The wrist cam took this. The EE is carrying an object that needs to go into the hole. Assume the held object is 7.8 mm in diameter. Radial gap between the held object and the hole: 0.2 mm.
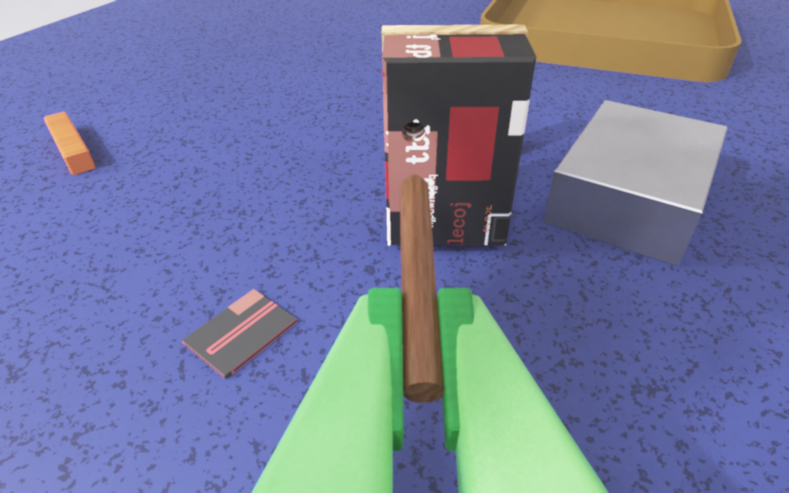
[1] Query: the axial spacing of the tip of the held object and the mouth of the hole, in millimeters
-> 42.0 mm
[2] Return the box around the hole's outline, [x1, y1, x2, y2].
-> [402, 121, 425, 143]
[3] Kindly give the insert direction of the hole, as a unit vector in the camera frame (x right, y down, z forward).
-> [0.02, -0.65, 0.76]
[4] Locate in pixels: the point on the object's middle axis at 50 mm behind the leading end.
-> [420, 326]
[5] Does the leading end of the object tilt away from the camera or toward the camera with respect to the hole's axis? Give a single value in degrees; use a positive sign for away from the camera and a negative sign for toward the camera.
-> -5
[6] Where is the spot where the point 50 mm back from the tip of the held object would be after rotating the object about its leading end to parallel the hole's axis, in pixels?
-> [416, 312]
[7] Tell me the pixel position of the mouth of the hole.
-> [413, 132]
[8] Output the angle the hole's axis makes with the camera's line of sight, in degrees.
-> 28°
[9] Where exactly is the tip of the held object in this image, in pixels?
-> [413, 177]
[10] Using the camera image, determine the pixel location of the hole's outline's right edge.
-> [425, 132]
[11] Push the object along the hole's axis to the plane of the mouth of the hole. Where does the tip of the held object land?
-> [412, 108]
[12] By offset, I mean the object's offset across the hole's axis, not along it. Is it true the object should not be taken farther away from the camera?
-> No
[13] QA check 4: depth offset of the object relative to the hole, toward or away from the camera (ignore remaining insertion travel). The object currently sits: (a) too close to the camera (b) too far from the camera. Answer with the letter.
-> a
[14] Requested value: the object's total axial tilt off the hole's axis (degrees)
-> 5°
